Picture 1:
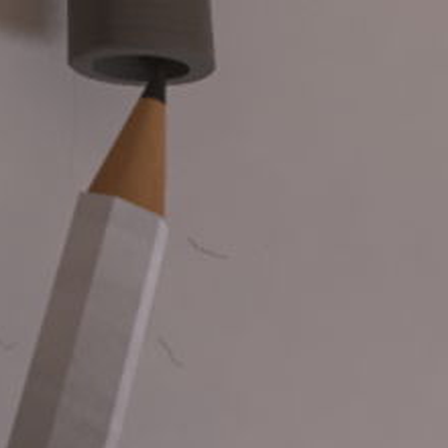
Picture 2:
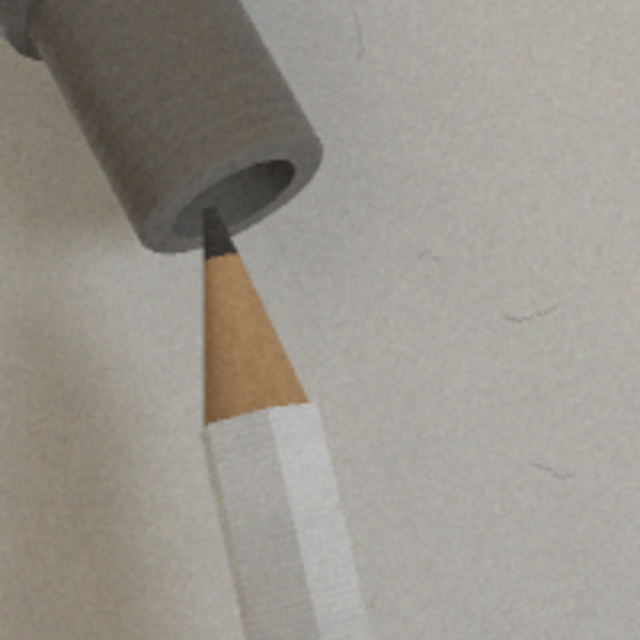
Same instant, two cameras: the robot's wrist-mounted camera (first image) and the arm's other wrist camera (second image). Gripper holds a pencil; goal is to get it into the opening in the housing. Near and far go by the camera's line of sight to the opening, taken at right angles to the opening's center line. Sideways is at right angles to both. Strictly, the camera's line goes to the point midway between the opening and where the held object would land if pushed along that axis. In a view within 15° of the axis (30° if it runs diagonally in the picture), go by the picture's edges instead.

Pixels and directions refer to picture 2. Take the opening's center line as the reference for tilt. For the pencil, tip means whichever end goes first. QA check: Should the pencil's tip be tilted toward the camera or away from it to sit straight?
The tip should be tilted 4.6° away from the camera.
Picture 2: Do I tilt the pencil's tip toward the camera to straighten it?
No.
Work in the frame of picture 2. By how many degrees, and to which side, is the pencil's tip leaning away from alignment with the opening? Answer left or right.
15.4 degrees, right
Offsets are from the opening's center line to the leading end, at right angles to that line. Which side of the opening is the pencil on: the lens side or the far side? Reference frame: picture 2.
the lens side
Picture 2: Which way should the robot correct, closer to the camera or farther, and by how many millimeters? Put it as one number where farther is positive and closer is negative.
+8 mm
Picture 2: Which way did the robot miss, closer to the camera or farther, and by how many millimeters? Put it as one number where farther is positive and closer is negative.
-8 mm
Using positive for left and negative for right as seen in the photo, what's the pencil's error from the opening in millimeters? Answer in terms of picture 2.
+2 mm
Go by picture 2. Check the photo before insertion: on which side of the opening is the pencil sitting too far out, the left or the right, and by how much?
The left, 2 mm
